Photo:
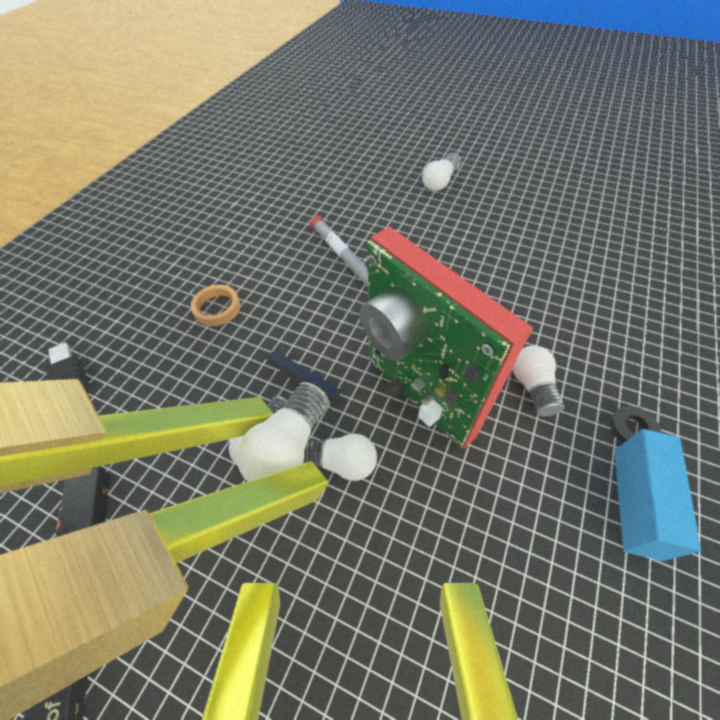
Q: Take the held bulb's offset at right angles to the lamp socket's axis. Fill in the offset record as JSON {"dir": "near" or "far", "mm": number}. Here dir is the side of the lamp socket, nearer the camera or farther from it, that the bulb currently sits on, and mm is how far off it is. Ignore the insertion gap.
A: {"dir": "near", "mm": 3}
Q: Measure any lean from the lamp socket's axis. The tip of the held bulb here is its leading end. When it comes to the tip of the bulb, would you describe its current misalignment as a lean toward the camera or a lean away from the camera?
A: Away
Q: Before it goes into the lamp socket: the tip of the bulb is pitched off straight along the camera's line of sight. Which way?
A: Away from the lens
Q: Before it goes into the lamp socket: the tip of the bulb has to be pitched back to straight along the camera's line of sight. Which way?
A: Toward the lens
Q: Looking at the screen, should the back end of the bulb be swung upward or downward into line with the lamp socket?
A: upward
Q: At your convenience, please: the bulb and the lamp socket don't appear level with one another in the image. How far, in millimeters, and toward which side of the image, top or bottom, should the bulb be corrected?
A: Toward the top, 5 mm
